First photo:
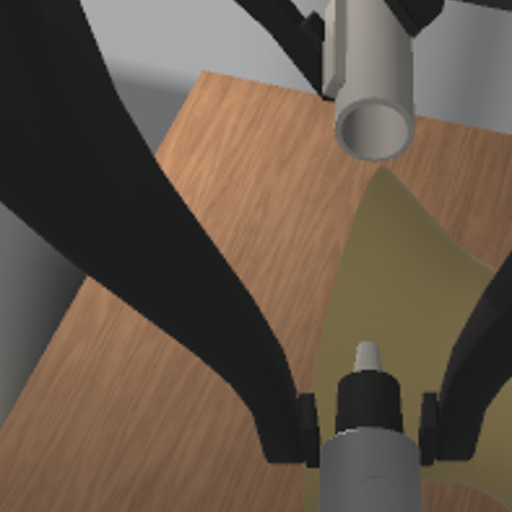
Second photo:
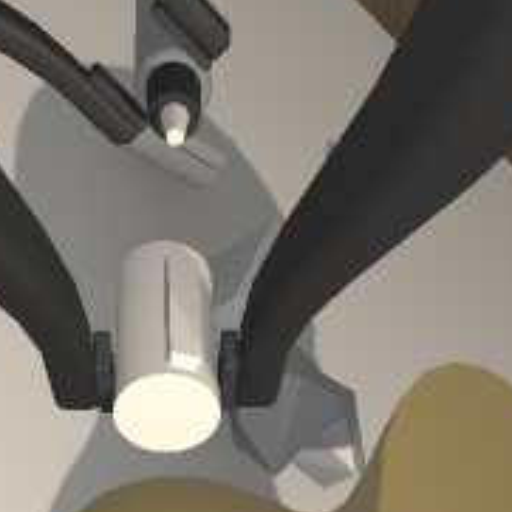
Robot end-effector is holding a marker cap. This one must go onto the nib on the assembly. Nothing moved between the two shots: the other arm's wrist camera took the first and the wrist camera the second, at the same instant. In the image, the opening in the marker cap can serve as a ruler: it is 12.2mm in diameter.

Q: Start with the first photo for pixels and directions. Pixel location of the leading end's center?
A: x=374, y=132

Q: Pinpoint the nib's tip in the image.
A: x=368, y=347

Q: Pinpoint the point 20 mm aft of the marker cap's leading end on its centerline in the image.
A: x=374, y=55

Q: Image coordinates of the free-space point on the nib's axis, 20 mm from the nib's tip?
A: x=366, y=250

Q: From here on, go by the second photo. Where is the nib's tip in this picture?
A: x=175, y=137

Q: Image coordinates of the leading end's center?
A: x=164, y=279

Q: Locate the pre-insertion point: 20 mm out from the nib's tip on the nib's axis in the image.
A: x=177, y=194

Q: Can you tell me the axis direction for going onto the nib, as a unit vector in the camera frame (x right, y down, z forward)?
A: [-0.04, -0.74, 0.67]

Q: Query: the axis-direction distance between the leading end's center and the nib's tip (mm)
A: 45.4

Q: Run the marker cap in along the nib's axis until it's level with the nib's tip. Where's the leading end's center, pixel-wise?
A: x=161, y=136

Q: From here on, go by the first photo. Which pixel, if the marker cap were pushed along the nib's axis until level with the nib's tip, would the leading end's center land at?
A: x=378, y=340

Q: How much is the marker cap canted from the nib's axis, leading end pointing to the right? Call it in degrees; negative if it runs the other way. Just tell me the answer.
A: -1
